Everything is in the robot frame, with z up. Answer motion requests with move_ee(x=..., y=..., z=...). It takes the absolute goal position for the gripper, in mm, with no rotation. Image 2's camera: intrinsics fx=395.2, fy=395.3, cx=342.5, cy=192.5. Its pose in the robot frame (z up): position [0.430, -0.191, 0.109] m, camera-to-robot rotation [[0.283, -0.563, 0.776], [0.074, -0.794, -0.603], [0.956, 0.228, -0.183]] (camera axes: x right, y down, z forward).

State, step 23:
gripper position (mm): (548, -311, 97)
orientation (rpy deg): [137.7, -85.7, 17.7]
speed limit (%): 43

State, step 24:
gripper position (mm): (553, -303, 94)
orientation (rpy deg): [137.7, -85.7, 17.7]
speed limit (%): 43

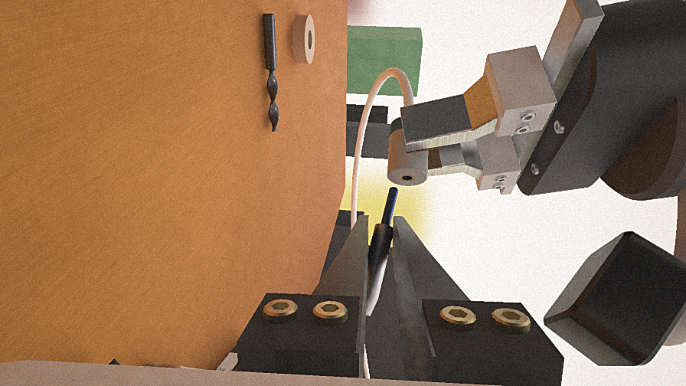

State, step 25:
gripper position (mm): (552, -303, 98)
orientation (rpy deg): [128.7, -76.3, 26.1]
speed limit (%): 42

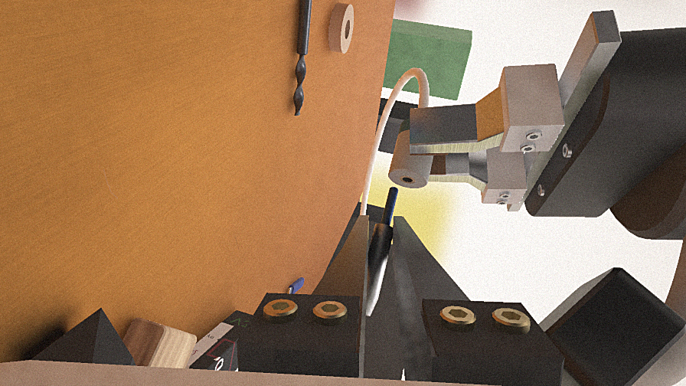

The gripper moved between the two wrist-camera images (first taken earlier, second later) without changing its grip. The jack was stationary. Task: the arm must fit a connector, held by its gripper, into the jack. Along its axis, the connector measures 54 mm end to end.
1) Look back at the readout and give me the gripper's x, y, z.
(552, -303, 98)
